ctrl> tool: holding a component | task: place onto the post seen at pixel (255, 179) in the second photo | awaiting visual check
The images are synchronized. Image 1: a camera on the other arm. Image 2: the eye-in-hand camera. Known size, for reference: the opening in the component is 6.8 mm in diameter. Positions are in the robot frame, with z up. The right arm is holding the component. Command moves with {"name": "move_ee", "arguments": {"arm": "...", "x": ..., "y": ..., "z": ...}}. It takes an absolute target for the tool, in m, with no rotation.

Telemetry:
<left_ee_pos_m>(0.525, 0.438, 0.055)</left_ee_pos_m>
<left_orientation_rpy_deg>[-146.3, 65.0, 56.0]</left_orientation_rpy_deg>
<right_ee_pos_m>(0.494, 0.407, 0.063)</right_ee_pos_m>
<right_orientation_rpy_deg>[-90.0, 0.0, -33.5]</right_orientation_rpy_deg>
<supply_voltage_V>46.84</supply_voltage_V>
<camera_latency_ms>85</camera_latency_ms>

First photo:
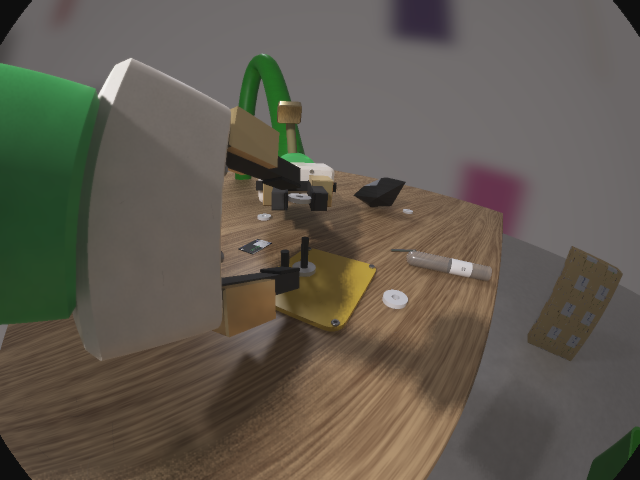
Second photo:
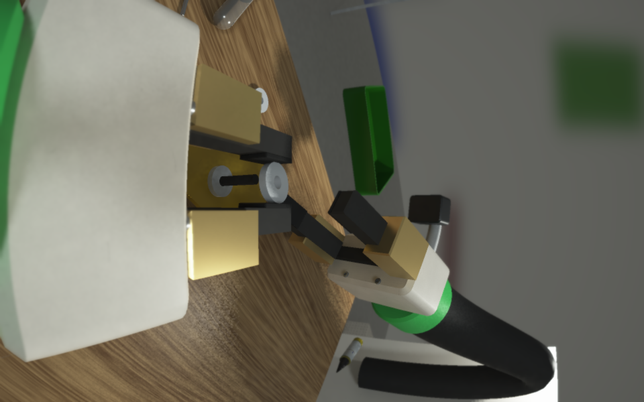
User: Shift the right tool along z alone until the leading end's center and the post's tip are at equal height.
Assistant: {"name": "move_ee", "arguments": {"arm": "right", "x": 0.494, "y": 0.407, "z": 0.037}}
